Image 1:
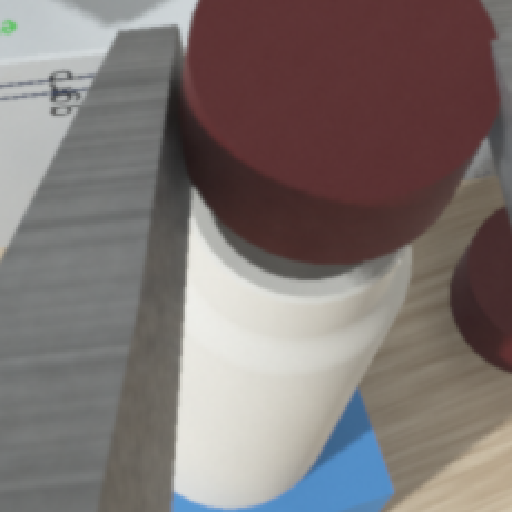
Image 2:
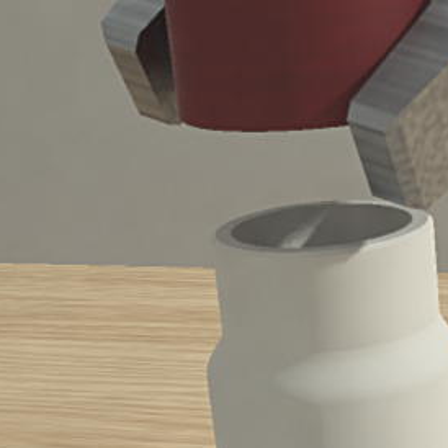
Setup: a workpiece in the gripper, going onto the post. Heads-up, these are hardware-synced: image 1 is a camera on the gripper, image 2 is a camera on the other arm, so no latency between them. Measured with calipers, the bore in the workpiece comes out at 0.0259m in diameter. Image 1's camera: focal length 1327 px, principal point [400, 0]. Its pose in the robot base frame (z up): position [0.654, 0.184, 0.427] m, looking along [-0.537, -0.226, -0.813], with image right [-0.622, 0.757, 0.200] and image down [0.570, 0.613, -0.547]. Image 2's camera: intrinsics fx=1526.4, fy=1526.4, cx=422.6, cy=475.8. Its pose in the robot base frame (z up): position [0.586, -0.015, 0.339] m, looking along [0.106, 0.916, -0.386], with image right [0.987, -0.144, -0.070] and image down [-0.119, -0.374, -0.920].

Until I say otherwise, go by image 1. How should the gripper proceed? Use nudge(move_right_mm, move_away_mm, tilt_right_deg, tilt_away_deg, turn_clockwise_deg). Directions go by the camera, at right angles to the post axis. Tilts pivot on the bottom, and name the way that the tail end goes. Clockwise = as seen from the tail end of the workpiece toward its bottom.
nudge(0.0, -0.2, 0, 0, 0)
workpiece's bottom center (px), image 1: [323, 129]
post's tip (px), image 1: [304, 187]
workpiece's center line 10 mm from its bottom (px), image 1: [340, 79]
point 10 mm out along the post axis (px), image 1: [318, 144]
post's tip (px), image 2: [321, 224]
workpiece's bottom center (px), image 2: [309, 108]
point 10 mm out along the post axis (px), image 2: [313, 136]
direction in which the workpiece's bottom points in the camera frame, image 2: [0.06, 0.92, 0.38]
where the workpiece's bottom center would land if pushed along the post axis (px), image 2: [320, 224]
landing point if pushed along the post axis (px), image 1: [304, 186]
